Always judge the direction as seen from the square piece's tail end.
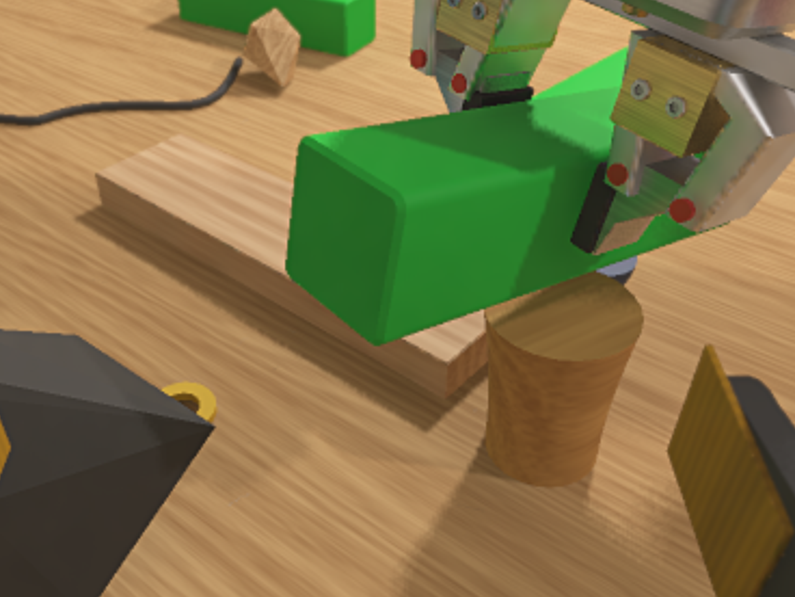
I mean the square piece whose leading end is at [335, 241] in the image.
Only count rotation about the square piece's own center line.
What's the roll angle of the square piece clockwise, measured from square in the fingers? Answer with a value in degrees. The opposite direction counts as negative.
4.3

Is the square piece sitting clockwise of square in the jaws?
yes

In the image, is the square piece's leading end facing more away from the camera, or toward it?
toward
